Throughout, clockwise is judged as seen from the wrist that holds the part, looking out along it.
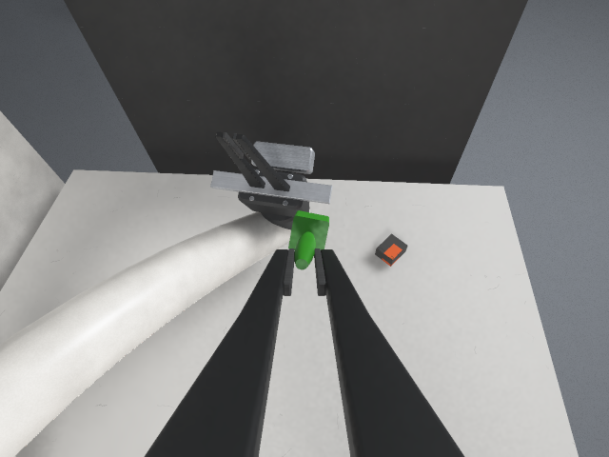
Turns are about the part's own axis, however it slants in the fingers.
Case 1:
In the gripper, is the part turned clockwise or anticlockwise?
clockwise
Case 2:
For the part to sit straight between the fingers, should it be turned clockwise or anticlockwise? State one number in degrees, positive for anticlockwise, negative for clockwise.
10
